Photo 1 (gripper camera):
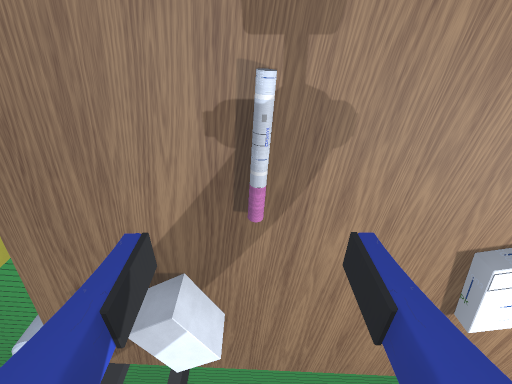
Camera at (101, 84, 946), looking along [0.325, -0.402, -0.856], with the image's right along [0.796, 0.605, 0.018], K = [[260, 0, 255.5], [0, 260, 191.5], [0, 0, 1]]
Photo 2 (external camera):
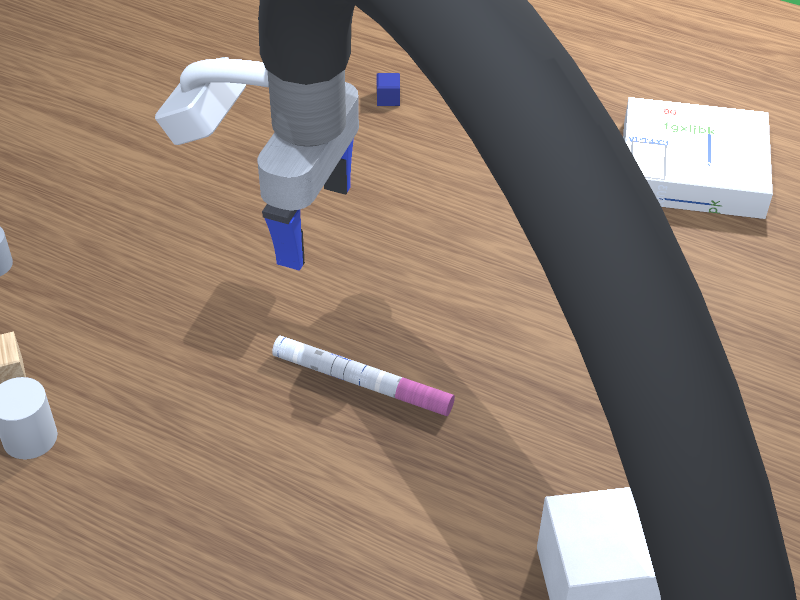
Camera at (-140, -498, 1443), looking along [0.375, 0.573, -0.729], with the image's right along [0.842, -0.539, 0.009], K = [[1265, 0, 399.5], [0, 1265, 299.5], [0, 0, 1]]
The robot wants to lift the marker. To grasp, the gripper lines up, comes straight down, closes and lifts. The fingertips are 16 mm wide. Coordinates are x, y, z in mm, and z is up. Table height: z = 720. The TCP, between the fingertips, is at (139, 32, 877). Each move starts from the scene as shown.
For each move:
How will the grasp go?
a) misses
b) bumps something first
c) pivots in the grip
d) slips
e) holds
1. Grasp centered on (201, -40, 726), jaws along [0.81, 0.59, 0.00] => e
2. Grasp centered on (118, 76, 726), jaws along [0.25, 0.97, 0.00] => d
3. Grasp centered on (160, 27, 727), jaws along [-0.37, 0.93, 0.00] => b
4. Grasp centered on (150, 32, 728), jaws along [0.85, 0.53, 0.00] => e
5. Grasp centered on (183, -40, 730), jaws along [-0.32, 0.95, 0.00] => b
